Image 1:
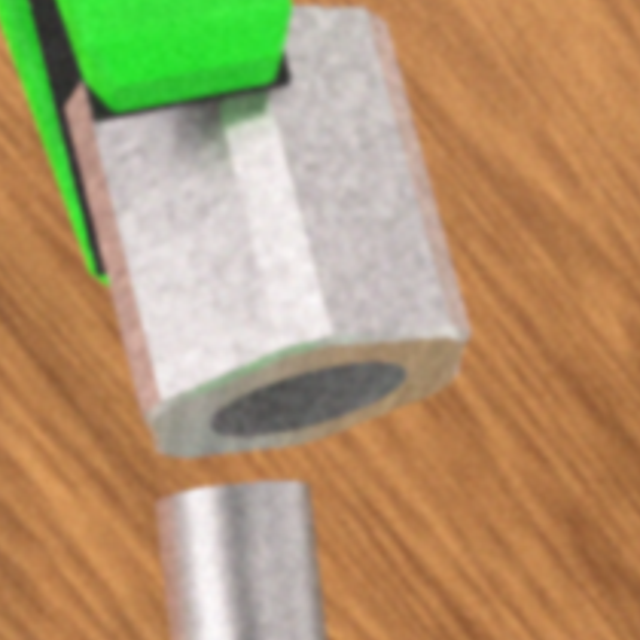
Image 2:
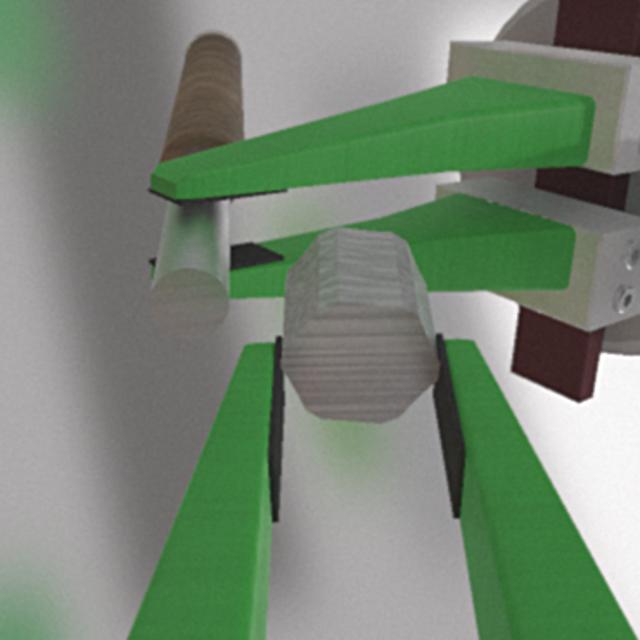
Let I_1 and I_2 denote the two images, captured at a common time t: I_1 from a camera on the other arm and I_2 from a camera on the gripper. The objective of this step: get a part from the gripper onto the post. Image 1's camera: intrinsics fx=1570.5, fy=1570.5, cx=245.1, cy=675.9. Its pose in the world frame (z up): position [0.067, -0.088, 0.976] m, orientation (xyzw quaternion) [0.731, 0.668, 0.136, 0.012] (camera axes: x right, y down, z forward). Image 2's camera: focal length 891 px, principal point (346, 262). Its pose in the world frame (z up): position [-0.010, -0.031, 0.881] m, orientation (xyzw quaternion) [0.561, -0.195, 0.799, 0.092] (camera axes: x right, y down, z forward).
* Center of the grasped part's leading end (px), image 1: (308, 401)
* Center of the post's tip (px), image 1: (233, 496)
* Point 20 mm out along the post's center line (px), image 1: (191, 130)
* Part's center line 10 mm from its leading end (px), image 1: (251, 182)
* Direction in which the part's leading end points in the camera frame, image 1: [0.24, 0.96, -0.10]
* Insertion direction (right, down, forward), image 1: [0.11, 0.99, -0.03]
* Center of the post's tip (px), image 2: (189, 304)
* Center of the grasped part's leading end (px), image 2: (355, 284)
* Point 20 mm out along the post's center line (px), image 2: (179, 407)
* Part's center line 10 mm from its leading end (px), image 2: (359, 340)
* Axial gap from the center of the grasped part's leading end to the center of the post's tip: 1.2 mm
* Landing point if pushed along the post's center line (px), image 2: (354, 279)
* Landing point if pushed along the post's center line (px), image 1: (311, 428)
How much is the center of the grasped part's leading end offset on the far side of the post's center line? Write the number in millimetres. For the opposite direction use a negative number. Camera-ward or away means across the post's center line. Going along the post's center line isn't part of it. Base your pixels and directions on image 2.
-1.1
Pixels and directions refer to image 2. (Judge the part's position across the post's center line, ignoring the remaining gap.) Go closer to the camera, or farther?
Farther.
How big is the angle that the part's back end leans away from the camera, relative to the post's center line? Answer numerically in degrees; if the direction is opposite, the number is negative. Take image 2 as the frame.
7
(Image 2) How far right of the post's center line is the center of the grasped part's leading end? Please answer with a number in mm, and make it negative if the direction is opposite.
17.8
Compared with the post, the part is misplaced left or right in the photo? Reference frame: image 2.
Right
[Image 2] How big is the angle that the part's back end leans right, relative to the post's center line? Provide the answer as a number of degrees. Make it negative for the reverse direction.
-5
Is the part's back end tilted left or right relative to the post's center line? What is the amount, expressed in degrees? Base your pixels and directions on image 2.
Left, 5 degrees
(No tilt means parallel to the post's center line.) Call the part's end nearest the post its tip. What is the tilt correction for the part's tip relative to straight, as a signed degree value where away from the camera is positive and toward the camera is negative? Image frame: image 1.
+4°
